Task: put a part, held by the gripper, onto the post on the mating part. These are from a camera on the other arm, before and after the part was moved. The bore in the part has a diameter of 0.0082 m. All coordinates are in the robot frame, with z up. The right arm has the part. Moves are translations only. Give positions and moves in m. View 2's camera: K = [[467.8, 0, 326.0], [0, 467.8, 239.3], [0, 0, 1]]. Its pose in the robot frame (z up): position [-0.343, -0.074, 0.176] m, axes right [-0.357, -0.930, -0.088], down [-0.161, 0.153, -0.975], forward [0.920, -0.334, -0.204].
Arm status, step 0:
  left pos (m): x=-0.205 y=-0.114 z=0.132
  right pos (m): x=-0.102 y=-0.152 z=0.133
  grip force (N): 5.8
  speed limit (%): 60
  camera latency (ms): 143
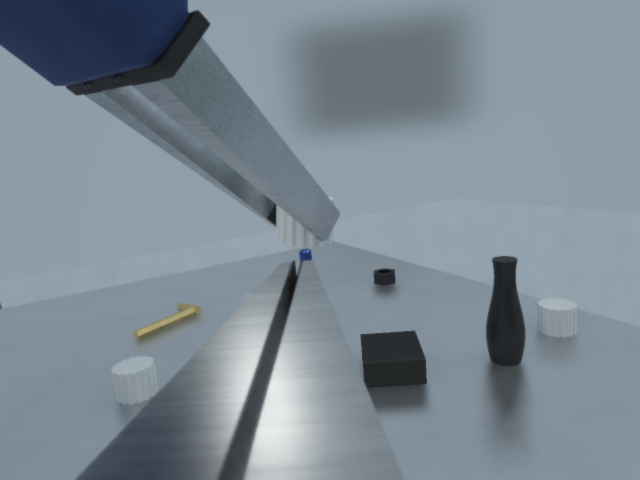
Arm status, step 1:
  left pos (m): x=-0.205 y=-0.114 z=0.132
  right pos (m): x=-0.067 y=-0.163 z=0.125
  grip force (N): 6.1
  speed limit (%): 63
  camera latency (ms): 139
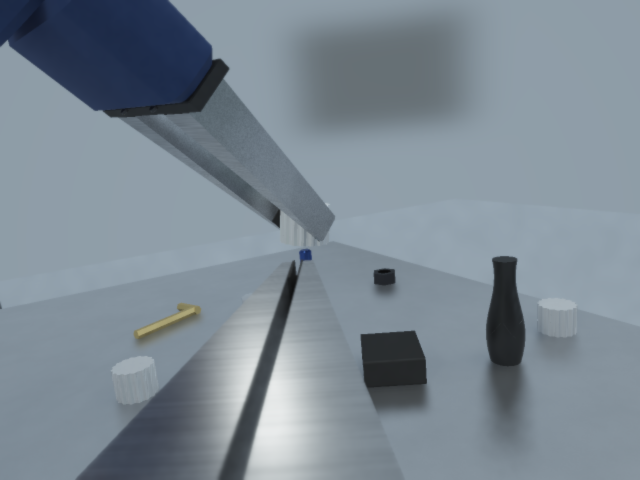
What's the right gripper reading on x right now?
-0.067 m

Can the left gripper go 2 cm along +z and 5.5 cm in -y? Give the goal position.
x=-0.205 y=-0.169 z=0.152
